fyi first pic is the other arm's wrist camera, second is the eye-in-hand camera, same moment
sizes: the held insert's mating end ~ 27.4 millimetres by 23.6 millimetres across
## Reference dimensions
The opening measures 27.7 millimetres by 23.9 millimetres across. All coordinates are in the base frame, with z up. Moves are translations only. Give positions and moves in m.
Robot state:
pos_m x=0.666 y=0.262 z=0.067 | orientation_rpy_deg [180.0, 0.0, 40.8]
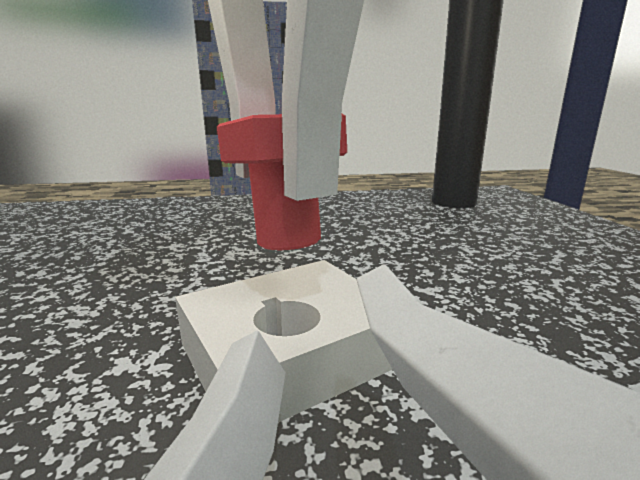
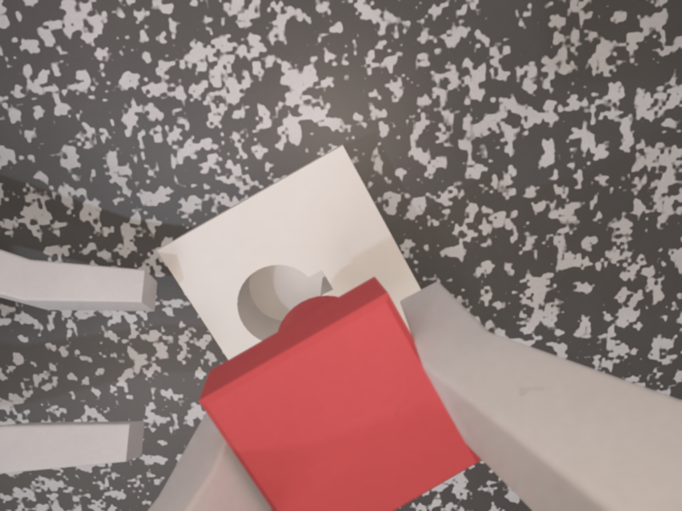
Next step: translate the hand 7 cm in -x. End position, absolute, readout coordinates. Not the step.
x=0.596 y=0.262 z=0.067

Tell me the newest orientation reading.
[180.0, 0.0, 40.8]
